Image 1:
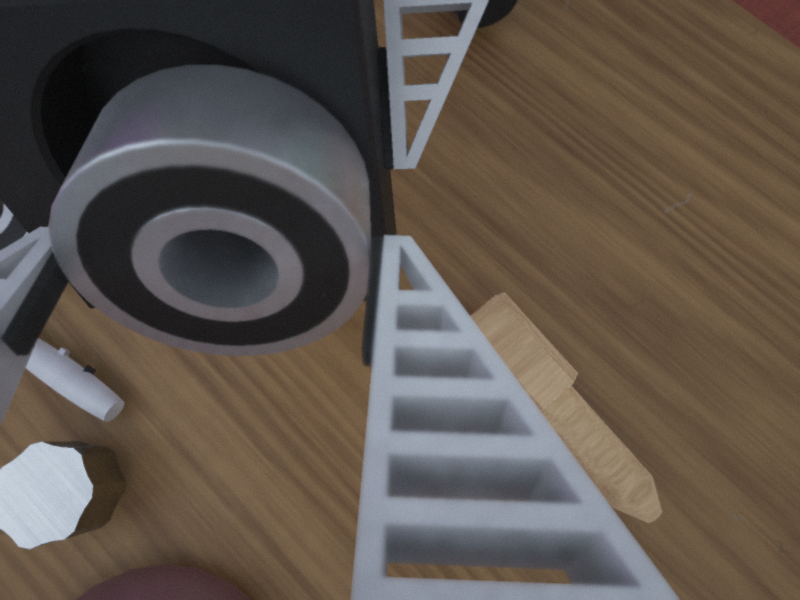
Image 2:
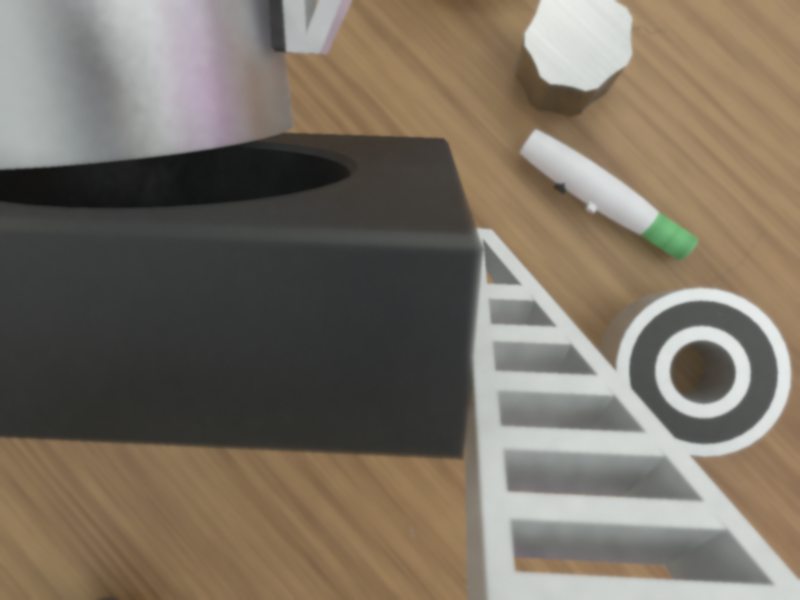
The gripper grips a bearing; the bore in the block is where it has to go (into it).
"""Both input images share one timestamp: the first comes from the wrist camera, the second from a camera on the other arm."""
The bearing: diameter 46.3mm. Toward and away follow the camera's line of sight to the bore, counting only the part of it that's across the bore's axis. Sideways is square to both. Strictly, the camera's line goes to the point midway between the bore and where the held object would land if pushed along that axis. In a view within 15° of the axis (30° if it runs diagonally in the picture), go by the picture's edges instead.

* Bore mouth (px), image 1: (187, 170)
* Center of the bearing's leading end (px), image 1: (236, 193)
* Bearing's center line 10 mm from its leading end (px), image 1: (228, 233)
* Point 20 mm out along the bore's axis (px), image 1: (152, 254)
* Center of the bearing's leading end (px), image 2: (124, 137)
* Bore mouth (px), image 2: (176, 163)
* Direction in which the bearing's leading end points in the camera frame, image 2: [0.05, 0.91, 0.40]
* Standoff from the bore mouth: 2.8 mm
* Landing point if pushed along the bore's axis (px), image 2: (127, 157)
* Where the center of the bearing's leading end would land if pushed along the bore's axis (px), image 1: (239, 183)

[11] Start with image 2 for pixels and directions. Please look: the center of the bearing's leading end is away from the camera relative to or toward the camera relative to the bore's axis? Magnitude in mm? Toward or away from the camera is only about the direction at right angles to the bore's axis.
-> 6.5 mm away

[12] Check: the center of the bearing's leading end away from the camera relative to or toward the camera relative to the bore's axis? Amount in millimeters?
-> 6.5 mm away

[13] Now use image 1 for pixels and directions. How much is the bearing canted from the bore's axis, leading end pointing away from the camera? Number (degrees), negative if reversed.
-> 3

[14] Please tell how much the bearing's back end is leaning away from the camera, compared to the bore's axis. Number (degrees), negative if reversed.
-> -3
